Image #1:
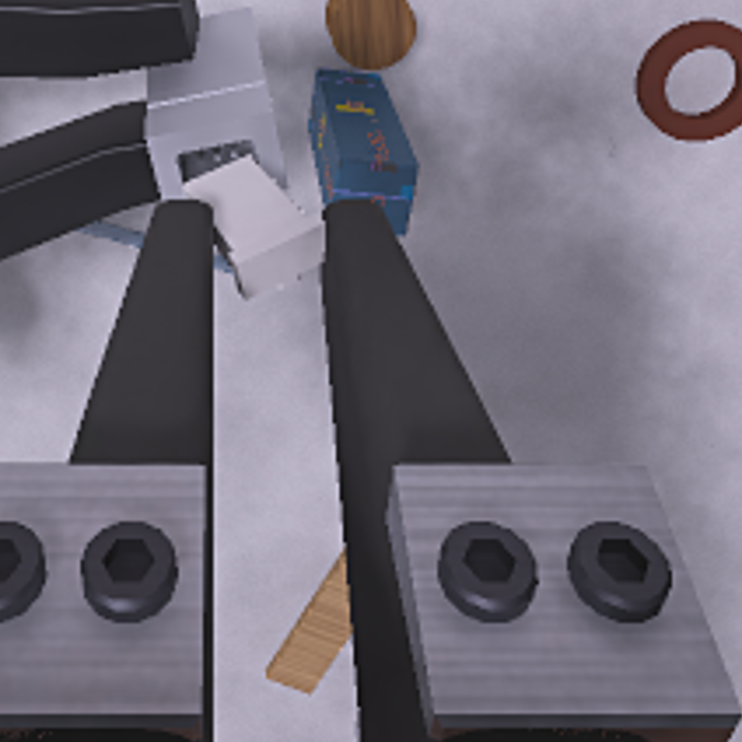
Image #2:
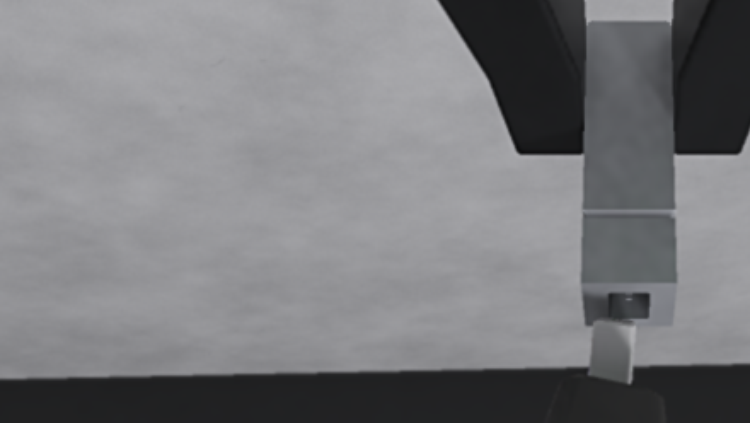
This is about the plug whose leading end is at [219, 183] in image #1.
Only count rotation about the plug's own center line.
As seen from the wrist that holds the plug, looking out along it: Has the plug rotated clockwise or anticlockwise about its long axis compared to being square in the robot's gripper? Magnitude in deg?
anticlockwise, 13°
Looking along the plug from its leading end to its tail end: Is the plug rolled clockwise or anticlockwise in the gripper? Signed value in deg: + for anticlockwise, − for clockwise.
-13
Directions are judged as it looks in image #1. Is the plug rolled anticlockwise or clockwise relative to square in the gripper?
anticlockwise
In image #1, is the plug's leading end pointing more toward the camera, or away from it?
away
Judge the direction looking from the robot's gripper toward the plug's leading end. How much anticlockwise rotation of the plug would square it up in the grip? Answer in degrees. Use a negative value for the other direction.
-13
